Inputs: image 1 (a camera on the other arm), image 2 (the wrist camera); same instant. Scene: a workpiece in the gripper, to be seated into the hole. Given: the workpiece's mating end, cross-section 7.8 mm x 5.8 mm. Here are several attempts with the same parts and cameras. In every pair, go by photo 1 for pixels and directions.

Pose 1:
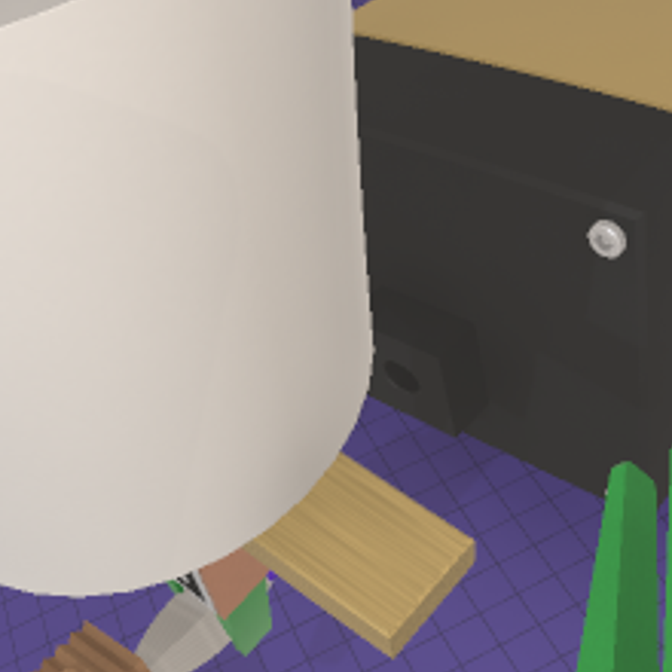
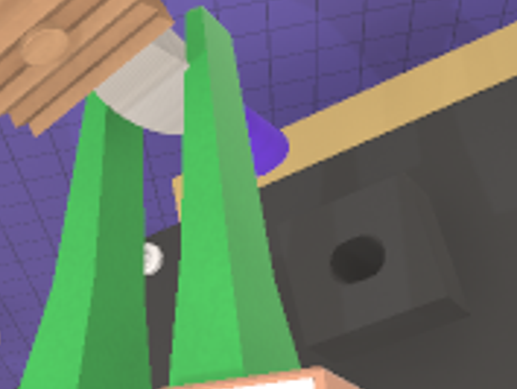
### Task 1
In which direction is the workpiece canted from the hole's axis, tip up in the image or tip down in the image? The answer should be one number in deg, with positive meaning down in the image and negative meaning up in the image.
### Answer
3.4
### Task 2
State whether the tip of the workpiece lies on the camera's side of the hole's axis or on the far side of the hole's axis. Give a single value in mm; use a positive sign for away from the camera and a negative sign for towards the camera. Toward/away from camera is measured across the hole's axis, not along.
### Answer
6.3
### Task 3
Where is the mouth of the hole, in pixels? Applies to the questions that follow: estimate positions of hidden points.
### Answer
(400, 378)

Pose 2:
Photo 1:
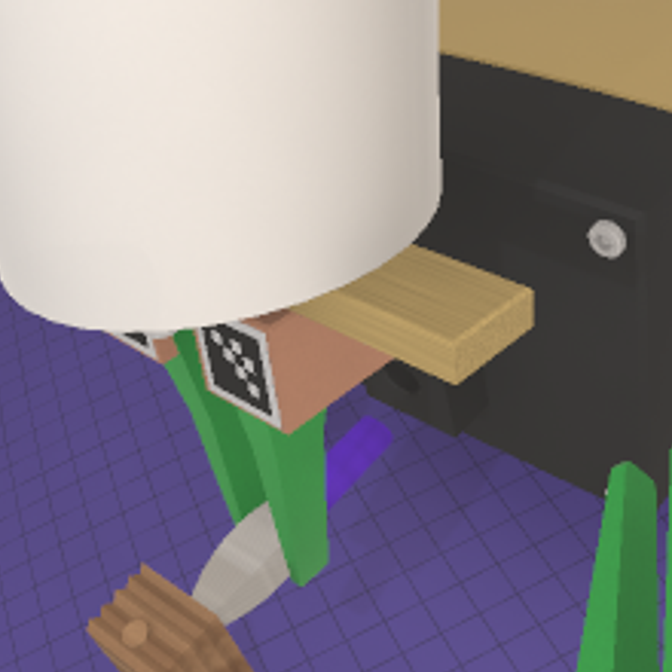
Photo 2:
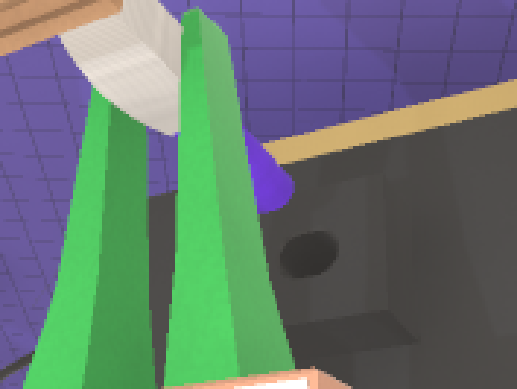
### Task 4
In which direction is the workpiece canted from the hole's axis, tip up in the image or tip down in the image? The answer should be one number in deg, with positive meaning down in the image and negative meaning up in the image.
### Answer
-0.7
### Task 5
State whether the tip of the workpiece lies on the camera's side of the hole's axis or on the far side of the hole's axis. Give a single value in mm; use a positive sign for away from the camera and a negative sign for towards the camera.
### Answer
2.6
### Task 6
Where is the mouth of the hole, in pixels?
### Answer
(400, 378)

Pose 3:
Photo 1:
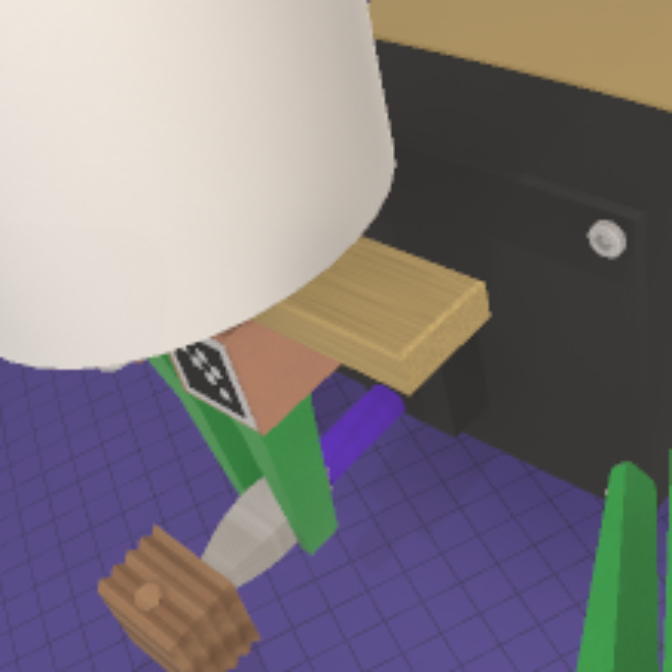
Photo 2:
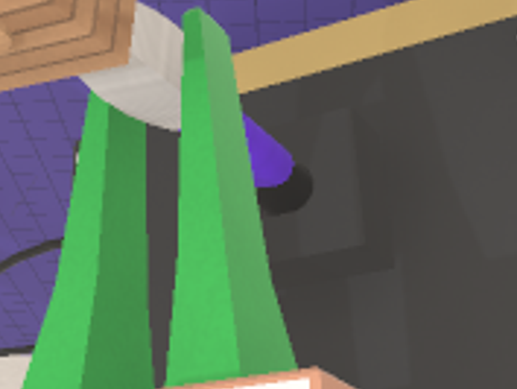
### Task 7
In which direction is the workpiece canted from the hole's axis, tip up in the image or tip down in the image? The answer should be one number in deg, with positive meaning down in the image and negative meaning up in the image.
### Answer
0.0
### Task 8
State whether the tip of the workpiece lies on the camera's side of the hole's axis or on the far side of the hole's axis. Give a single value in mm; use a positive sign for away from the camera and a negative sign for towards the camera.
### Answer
1.3
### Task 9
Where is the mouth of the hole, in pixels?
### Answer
(400, 378)

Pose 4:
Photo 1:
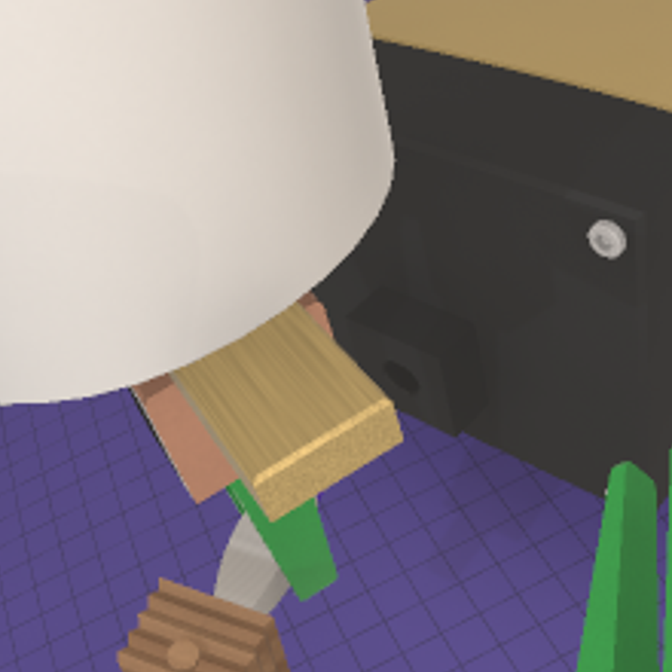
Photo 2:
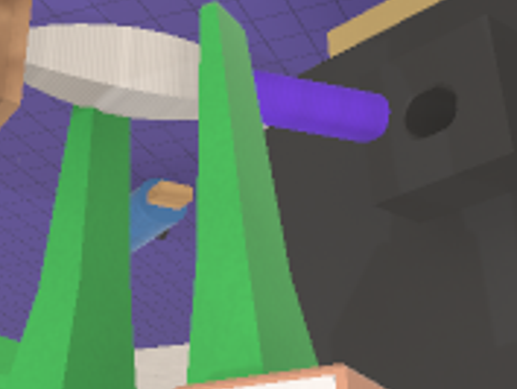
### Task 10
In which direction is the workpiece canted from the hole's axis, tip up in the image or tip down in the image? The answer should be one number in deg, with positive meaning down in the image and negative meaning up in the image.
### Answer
-13.7
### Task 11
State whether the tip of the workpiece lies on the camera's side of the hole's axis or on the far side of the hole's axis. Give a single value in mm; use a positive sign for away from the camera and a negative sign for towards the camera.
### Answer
-4.2
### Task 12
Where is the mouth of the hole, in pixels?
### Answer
(400, 378)

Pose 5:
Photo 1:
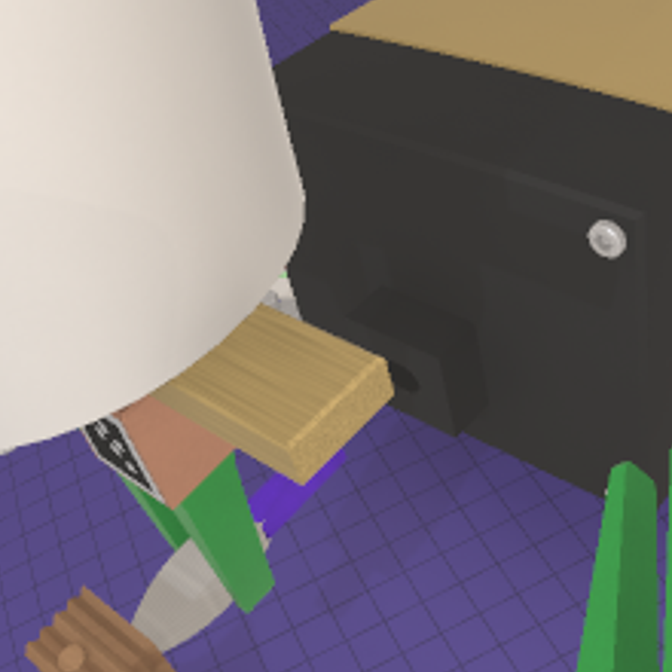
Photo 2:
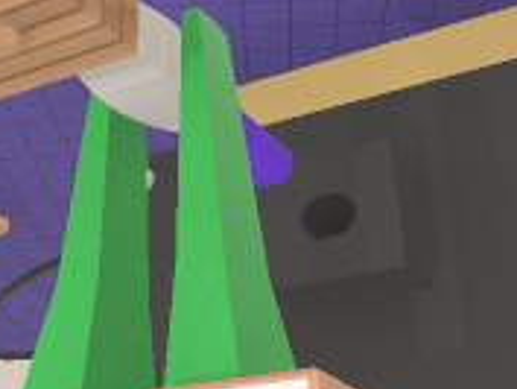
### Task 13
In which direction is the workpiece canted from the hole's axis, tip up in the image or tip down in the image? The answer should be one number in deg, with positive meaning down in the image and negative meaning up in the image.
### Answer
0.0
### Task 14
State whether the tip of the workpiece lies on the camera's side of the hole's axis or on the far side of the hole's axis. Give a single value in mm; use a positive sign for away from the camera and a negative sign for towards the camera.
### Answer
0.0
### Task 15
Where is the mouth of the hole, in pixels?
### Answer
(400, 378)
